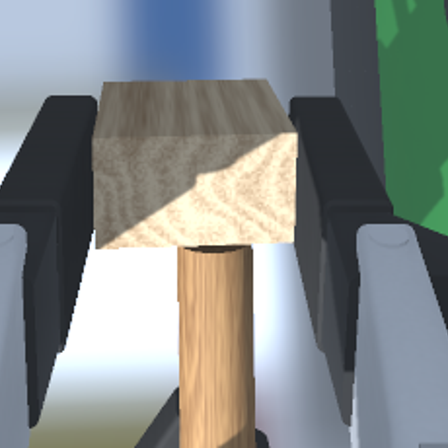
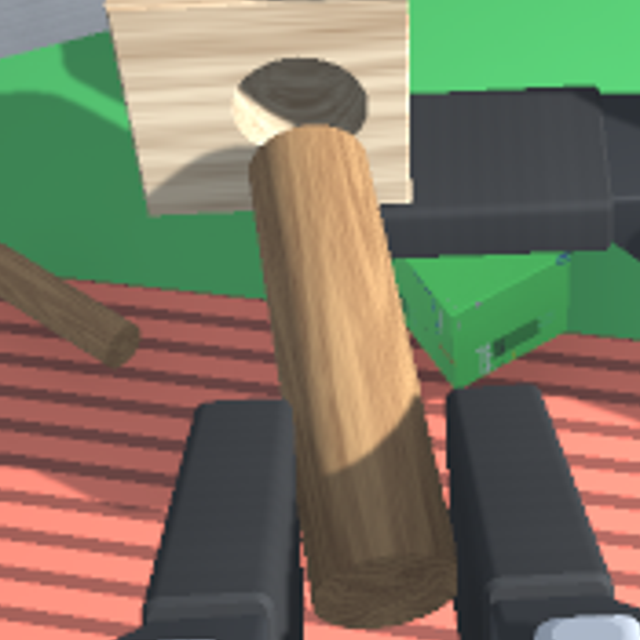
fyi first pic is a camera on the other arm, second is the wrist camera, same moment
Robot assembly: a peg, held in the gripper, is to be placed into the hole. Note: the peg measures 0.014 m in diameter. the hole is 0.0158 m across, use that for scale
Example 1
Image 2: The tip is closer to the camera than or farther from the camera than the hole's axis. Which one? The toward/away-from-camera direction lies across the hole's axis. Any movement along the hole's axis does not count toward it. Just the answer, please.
Farther
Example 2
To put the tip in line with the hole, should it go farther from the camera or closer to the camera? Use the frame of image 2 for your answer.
Closer
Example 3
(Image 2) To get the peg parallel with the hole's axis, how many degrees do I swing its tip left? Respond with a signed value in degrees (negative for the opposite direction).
-7
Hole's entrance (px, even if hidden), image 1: [187, 213]
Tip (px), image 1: [214, 238]
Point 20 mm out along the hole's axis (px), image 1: [187, 313]
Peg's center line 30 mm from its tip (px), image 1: [217, 398]
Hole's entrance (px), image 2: [300, 108]
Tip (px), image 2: [308, 168]
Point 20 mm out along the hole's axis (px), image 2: [302, 235]
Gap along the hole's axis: 4.9 mm
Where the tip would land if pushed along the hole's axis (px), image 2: [307, 138]
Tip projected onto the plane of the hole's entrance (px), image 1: [214, 213]
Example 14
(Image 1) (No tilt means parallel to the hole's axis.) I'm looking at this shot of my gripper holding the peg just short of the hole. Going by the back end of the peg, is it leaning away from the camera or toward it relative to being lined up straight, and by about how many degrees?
Toward the camera, 7°
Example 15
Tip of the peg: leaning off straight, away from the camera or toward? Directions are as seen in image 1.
Away
